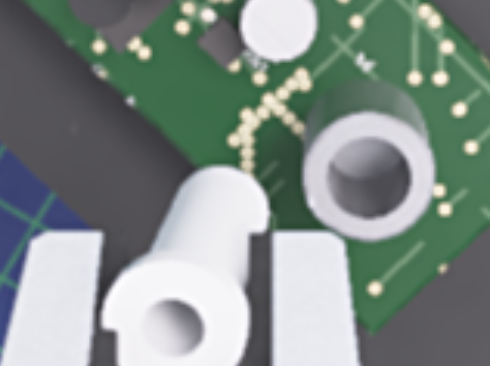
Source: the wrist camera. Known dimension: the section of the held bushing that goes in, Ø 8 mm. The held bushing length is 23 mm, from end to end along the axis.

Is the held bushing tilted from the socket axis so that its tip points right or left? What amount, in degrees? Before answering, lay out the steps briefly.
Tip at (221,211)
20 mm back along its center line: (180,310)
If it were straight, that would be at (210,288)
The difference has a component of 30.3 px left
At about 13.16 px/mm, that's 30.3 / 13.16 = 2.3 mm
Its tail end leans asin(2.3 / 20) = 7° that way, so its tip points right
=> right, 7°
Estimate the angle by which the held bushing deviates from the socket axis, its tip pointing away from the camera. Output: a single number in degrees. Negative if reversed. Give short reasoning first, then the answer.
Tip at (221,211)
20 mm back along its center line: (180,310)
If it were straight, that would be at (210,288)
The difference has a component of 23.3 px away from the camera
At about 12.61 px/mm, that's 23.3 / 12.61 = 1.8 mm
Its tail end leans asin(1.8 / 20) = 5° that way, so its tip points towards the camera
=> -5
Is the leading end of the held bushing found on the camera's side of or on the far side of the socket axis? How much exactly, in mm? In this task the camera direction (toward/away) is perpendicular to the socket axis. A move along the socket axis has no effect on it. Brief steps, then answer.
Tip at (221,211), socket at (369,178)
Gap along the axis ≈ 25.2 mm
Pushed straight in, it lands at (232,135)
Its miss has a component of 41.6 px towards the camera
Scale that way ≈ 9.89 px/mm
Offset = 41.6 / 9.89 = 4.2 mm
=> camera's side, 4.2 mm
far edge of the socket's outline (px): (368,219)
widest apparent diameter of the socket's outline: 86 px
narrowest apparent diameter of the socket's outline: 83 px
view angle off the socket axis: 16°
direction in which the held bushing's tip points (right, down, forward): [0.14, -0.25, 0.96]
